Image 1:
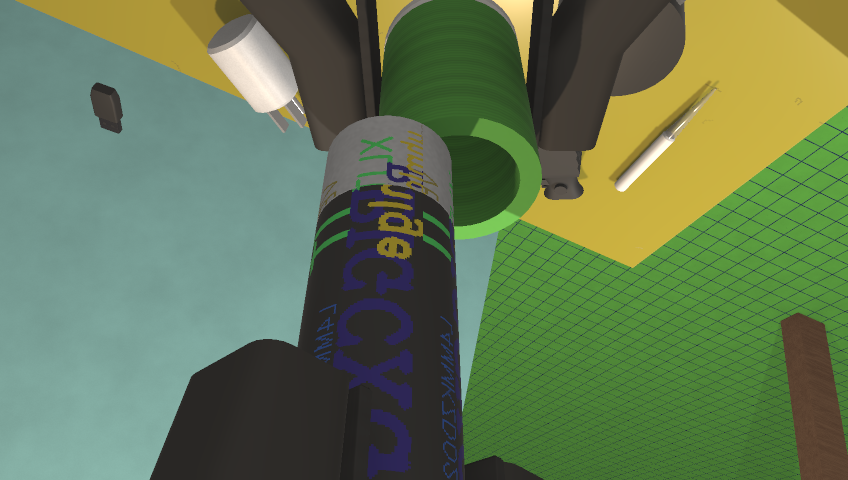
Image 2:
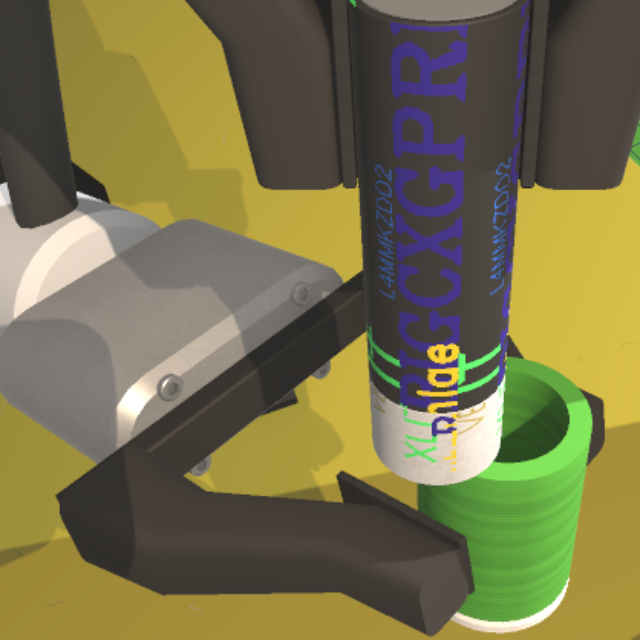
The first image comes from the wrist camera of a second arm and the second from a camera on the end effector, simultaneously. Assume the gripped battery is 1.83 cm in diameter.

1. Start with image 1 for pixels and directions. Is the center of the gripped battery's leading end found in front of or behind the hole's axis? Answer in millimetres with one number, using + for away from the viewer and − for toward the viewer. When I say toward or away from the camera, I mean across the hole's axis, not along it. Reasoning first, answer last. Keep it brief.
Image 1: tip at [389, 164], hole at [457, 184]
Image 2: tip at [436, 437], hole at [503, 414]
Let g be the gap along the axis, d the offset away from image 1's camera, and s the offset to the right in image 1
s ≈ -10.2 mm
In image 1 it looks -3.5 mm out along the axis: 0.69 g + 0.72 d + 0.06 s = -3.5
In image 2 it looks -4.1 mm out along the axis: 0.71 g - 0.4 d + 0.58 s = -4.1
Solving: g = 0.2 mm, d = -4.2 mm
So: -4.2
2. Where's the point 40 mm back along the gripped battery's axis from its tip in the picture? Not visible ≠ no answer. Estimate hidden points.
[375, 417]
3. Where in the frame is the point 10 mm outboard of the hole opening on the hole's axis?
[460, 232]
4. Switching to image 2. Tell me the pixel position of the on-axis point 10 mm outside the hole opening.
[507, 363]
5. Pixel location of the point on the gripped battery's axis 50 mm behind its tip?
[438, 122]
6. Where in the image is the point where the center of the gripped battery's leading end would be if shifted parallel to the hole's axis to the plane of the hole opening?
[436, 438]
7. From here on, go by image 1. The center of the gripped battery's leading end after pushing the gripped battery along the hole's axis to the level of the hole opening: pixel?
[389, 163]
